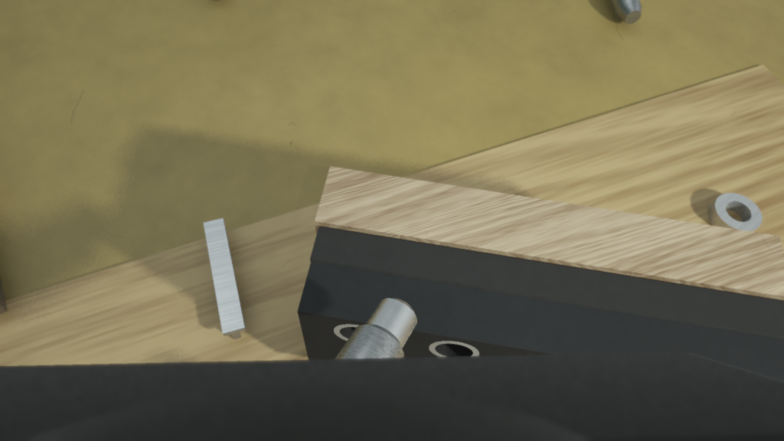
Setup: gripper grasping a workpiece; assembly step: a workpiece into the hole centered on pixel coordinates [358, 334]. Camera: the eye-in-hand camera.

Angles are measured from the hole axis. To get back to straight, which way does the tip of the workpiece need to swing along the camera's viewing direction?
Toward the camera
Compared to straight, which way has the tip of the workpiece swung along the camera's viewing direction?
Away from the camera
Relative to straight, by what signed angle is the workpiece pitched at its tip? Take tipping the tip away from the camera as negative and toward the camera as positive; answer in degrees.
-7.0°
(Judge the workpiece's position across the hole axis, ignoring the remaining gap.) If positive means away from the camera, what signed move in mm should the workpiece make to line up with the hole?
+32.7 mm
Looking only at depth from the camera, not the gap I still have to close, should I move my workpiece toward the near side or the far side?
Toward the far side.
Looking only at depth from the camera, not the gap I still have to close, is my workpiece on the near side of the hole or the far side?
It's on the near side.
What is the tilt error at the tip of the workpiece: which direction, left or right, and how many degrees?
Right, 20.0°
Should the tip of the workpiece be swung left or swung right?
It should be swung left.
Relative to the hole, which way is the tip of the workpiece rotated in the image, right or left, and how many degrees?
Right, 20.0 degrees
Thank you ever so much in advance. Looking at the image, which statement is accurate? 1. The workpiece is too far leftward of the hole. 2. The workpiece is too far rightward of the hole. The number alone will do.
2
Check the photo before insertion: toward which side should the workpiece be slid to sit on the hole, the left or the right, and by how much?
The left, 12.4 mm
